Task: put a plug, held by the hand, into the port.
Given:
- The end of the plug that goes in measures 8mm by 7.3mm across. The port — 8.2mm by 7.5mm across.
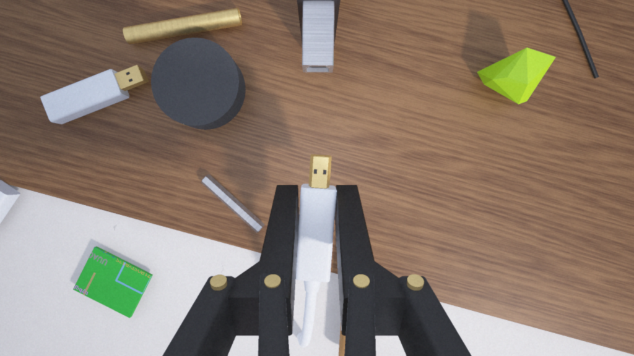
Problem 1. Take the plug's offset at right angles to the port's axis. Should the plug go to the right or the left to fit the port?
It should go to the left.
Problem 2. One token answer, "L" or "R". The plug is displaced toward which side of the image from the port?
R
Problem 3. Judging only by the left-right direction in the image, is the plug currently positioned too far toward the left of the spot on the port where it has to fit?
No
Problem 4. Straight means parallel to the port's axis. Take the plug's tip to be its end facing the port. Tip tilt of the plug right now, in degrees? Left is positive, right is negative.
-3°
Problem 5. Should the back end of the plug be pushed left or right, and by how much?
Right, 3°
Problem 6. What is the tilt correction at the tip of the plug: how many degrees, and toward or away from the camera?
8° away from the camera
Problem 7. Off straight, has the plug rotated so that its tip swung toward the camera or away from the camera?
Toward the camera
